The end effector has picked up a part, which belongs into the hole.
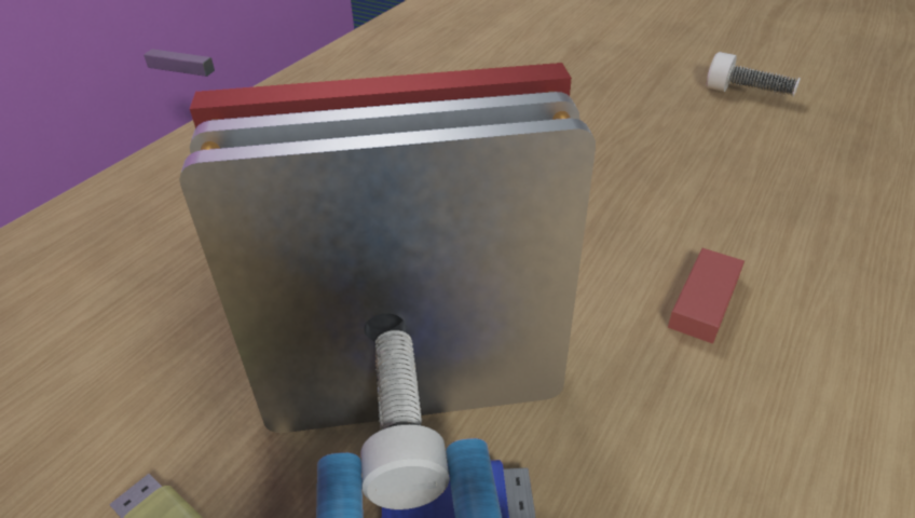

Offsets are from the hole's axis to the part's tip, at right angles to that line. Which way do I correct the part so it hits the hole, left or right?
left
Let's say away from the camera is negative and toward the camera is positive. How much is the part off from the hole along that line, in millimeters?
-4.7 mm
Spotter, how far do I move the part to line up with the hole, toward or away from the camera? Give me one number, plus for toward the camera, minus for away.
+4.7 mm
